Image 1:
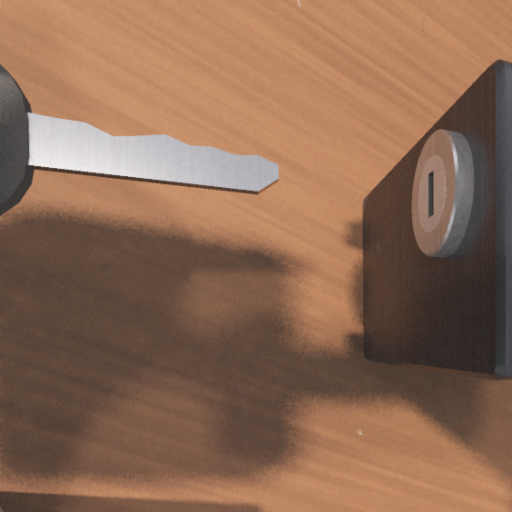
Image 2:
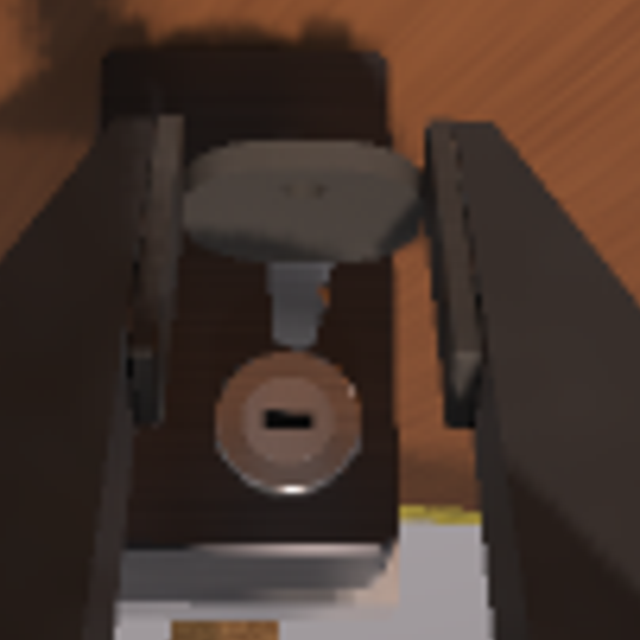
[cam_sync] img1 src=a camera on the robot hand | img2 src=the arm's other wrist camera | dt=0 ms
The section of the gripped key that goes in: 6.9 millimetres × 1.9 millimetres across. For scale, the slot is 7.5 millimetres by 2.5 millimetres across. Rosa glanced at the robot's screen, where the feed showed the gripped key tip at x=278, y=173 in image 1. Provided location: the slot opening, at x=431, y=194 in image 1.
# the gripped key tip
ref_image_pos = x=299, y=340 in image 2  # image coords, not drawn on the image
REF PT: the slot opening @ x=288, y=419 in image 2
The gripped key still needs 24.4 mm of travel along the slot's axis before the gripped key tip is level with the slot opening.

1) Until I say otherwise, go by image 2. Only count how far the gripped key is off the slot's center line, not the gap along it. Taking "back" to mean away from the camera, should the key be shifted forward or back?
forward
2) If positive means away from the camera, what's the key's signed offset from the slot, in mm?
+3.9 mm
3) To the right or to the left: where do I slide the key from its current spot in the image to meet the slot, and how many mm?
To the left, 1.3 mm
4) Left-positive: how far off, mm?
-1.3 mm
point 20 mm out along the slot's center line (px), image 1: x=310, y=178
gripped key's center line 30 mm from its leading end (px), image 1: x=36, y=141
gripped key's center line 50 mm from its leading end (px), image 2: x=304, y=173
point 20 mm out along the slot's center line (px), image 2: x=288, y=379
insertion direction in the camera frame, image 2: [-0.02, 0.49, 0.87]
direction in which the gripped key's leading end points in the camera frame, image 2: [-0.02, 0.49, 0.87]
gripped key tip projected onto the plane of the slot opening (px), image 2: x=298, y=393
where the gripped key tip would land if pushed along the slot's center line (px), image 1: x=423, y=192
